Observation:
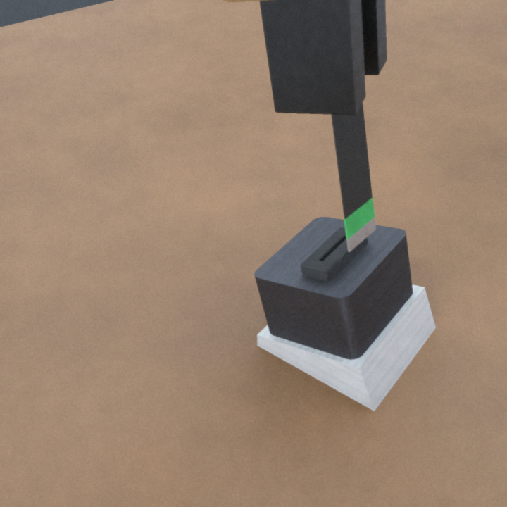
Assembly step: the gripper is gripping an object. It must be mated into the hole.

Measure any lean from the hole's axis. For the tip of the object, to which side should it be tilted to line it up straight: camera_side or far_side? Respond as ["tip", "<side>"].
["tip", "far_side"]

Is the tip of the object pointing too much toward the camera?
Yes

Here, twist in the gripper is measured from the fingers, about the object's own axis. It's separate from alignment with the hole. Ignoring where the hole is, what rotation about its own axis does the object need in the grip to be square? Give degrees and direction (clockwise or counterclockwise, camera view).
15° counterclockwise

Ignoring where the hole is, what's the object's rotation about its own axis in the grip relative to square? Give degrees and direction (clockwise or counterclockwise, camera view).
15° clockwise

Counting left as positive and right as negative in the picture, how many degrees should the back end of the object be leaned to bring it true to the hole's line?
2°

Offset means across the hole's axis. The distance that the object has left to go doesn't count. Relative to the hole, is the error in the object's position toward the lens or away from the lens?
Toward the lens

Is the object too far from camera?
No

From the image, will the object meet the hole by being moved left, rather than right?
Yes
